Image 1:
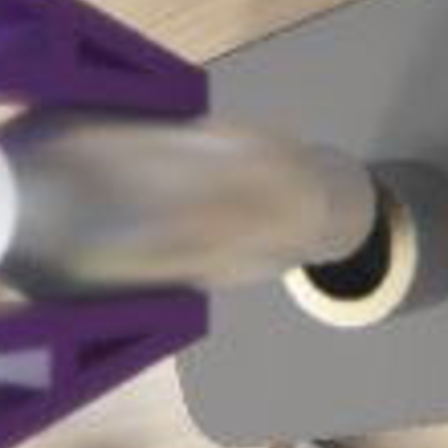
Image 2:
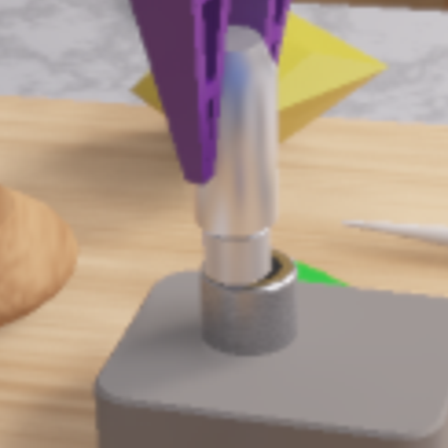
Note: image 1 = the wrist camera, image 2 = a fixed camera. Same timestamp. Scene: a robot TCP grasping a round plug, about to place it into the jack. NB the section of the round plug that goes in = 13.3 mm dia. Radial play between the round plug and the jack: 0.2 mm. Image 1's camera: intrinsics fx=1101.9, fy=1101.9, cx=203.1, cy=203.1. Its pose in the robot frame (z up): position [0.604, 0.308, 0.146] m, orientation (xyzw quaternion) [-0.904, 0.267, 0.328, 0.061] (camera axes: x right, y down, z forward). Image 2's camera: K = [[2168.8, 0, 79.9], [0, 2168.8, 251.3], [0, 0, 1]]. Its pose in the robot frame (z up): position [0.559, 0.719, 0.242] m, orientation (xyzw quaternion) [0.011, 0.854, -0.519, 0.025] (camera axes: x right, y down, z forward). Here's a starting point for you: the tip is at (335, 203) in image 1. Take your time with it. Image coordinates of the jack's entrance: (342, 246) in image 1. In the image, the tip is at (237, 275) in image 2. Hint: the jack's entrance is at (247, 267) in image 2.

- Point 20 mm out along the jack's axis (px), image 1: (239, 264)
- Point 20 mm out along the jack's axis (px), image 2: (246, 177)
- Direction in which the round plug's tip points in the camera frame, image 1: [0.65, 0.00, 0.76]
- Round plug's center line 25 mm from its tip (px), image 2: (234, 165)
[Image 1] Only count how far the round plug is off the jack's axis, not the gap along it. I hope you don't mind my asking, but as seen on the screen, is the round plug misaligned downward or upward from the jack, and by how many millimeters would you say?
Upward, 5.0 mm
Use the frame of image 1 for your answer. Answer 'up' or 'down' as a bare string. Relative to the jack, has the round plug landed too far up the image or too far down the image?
up
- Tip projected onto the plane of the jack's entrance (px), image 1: (338, 203)
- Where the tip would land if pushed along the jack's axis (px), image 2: (237, 278)
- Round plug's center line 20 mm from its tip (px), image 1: (225, 203)
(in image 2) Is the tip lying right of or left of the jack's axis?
Left
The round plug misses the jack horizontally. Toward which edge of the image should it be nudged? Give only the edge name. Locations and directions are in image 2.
right
